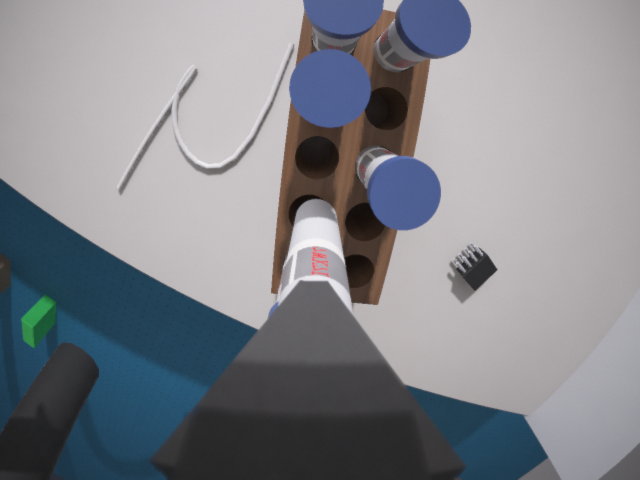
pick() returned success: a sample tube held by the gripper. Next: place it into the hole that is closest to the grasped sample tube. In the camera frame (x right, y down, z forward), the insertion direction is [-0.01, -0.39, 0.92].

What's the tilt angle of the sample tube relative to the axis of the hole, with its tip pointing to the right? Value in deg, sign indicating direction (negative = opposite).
0.0
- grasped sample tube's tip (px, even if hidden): (316, 218)
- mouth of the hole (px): (309, 214)
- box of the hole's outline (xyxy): [288, 194, 330, 234]
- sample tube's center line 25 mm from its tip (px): (315, 235)
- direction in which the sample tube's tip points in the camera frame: [-0.01, -0.39, 0.92]
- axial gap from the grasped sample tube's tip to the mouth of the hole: 6 mm
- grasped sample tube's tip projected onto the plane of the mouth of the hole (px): (316, 215)
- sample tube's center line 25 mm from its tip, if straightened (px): (315, 235)
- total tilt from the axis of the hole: 0.2 degrees
